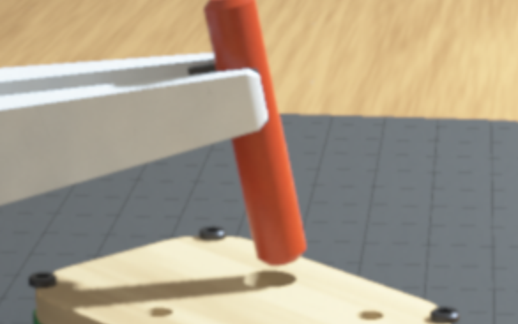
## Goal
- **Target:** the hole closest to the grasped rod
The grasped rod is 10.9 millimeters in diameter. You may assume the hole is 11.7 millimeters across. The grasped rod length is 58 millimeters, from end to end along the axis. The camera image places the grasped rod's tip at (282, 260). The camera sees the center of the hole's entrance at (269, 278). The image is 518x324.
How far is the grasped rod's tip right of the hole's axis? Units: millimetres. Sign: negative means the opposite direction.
2.8
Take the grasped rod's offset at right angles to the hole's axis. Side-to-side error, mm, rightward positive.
2.8 mm
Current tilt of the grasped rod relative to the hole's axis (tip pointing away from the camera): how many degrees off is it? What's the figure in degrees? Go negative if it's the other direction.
-0.8
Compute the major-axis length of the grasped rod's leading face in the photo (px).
34
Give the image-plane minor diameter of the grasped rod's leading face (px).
10
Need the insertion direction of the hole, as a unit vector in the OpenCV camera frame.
[-0.02, 0.93, 0.35]
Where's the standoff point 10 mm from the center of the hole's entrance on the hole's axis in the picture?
(269, 234)
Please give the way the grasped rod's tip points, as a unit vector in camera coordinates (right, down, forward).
[0.18, 0.92, 0.35]
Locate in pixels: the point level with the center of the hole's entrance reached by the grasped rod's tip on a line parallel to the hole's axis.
(282, 279)
